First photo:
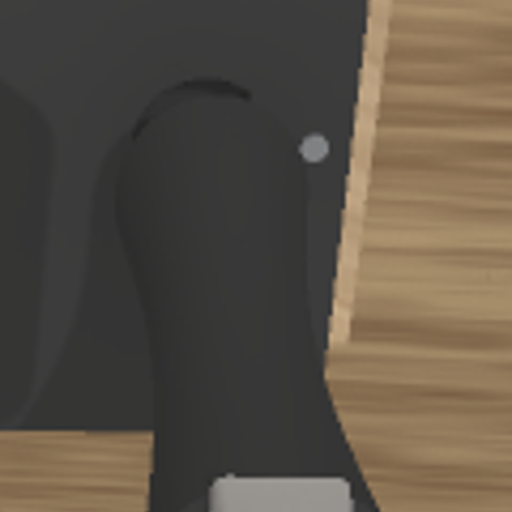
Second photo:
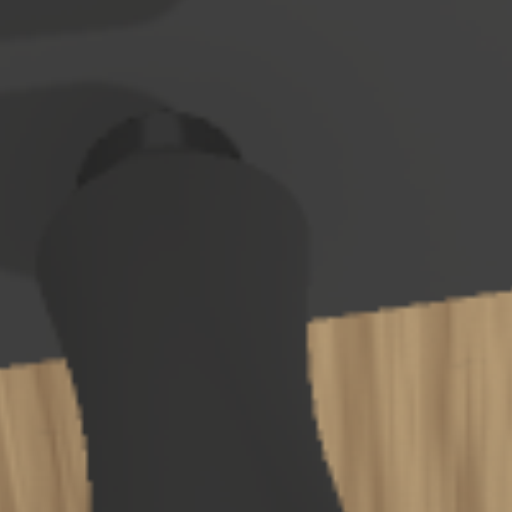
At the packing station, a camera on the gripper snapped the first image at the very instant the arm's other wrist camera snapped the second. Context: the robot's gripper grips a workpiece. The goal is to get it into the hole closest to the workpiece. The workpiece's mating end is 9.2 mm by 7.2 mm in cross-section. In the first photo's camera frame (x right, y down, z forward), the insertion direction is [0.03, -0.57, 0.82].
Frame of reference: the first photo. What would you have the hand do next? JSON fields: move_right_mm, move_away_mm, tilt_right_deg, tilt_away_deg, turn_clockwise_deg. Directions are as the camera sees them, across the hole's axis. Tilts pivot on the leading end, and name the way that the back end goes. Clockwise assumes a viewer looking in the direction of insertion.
{"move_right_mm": 0.0, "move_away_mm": 0.0, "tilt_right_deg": 0, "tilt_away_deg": 0, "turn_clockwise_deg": 0}
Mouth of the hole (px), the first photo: (203, 145)
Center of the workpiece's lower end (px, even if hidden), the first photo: (205, 162)
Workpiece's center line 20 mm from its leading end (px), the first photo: (226, 308)
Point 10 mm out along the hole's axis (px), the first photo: (212, 210)
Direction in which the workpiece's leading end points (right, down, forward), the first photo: [0.03, -0.57, 0.82]
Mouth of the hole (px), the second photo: (161, 190)
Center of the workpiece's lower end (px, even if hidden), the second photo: (165, 211)
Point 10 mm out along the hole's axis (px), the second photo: (174, 269)
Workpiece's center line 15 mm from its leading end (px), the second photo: (185, 338)
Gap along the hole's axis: 2.7 mm
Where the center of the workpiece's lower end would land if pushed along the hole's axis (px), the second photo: (161, 190)
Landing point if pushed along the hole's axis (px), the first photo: (203, 145)
